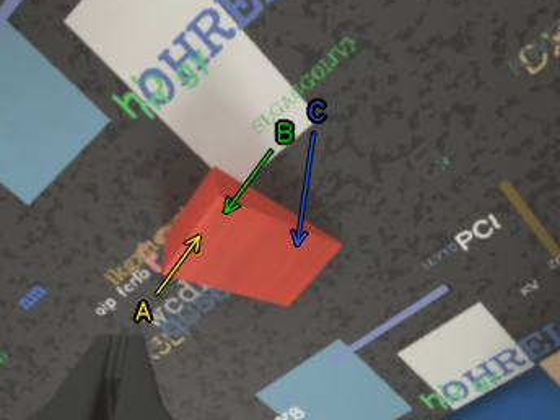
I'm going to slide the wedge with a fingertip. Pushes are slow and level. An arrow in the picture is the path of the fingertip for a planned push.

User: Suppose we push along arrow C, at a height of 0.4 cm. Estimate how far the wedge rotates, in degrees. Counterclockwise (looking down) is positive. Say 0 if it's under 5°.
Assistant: -31
